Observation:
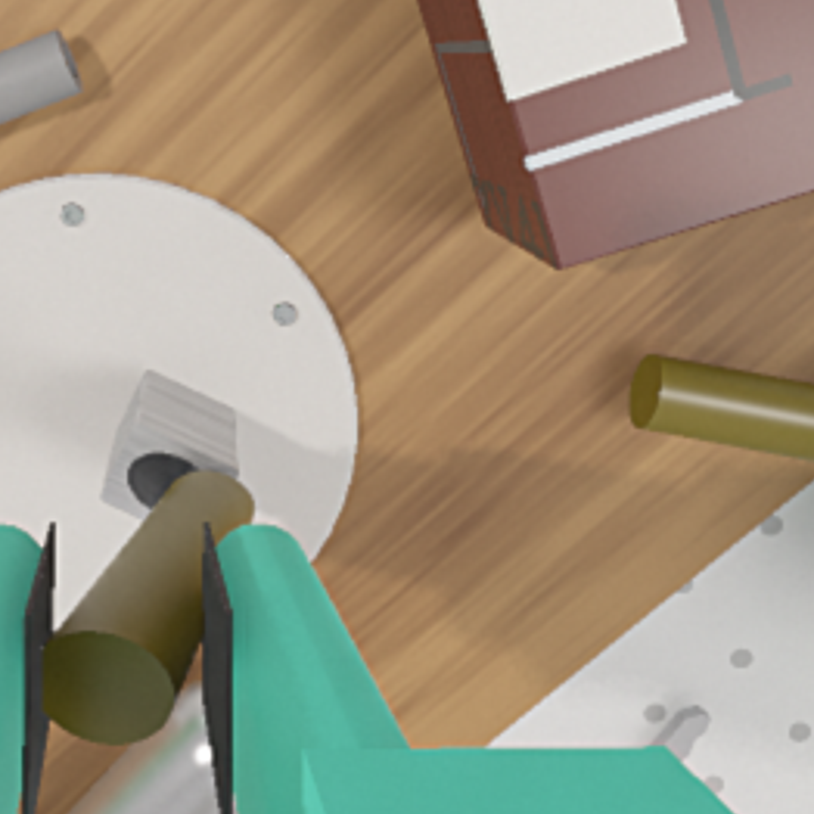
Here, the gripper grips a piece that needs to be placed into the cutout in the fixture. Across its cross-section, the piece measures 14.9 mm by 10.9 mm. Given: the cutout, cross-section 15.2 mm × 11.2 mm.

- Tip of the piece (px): (210, 504)
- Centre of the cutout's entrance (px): (169, 485)
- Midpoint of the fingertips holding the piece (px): (128, 610)
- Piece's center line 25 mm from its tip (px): (178, 558)
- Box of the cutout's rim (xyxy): [127, 452, 211, 518]
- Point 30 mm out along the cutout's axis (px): (159, 586)
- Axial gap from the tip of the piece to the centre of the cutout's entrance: 6 mm
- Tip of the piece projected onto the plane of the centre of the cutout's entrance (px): (210, 486)
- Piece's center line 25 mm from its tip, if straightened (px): (210, 593)
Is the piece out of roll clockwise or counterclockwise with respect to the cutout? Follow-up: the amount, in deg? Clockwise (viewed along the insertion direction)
Counterclockwise, 24 degrees
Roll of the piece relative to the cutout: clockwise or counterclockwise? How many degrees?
Counterclockwise, 24 degrees
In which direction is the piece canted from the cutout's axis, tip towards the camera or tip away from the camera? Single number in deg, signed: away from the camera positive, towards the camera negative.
10
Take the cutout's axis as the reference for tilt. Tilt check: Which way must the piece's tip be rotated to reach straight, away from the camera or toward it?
The tip must be rotated 10° toward the camera.
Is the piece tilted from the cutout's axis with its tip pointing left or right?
Right
